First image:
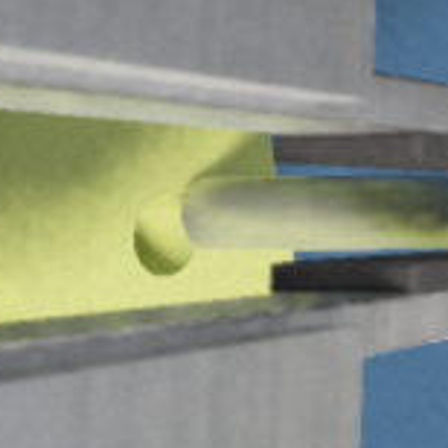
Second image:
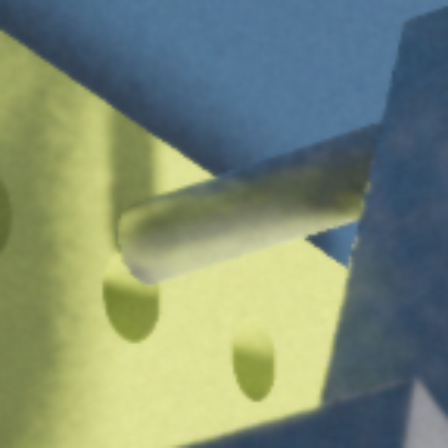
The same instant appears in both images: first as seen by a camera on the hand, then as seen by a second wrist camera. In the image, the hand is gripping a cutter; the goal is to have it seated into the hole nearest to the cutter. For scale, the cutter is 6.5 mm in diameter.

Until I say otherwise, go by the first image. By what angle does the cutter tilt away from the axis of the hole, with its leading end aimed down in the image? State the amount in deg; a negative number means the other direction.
2
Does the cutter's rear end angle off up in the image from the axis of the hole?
yes
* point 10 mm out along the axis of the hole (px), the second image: x=246, y=265
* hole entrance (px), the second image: x=132, y=294
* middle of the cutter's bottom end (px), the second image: x=138, y=245
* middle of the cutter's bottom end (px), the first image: x=203, y=213
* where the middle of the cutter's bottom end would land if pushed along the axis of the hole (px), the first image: x=200, y=213
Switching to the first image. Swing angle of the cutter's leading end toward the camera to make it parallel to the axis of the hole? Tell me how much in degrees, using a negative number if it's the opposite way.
-1
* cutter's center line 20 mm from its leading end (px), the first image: x=418, y=211
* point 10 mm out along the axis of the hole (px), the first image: x=276, y=239
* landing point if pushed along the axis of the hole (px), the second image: x=135, y=245
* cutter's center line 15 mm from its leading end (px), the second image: x=304, y=191
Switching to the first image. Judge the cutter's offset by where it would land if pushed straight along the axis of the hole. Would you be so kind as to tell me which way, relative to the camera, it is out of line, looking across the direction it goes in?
Away from the camera
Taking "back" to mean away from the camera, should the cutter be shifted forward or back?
forward
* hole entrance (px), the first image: x=168, y=234
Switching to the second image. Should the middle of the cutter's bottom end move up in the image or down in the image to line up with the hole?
down
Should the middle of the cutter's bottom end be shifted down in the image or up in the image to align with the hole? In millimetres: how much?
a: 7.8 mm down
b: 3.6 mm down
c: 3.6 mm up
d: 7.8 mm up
b
